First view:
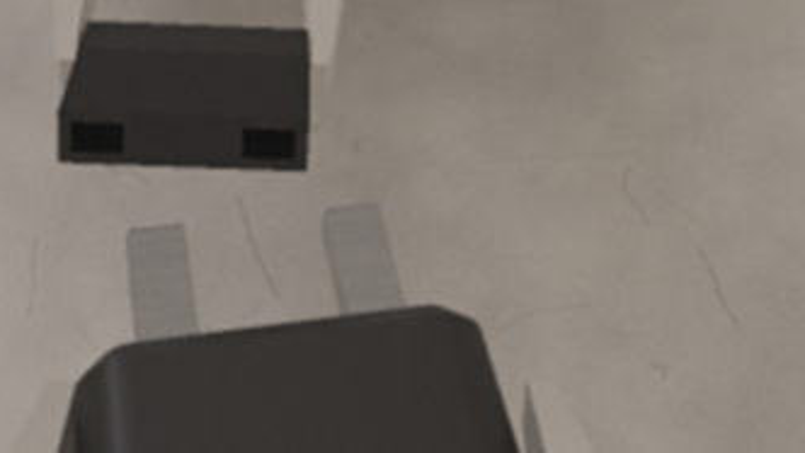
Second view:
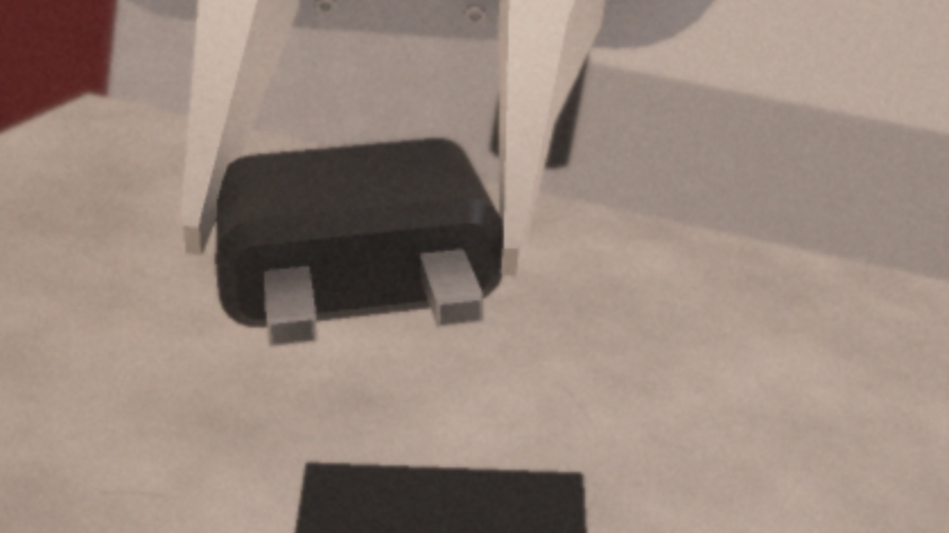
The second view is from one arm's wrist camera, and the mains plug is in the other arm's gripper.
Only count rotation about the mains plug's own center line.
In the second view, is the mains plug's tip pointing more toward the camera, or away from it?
toward

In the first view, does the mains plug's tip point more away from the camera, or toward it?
away

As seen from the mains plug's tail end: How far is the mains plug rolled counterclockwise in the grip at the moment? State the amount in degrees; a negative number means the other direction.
-6
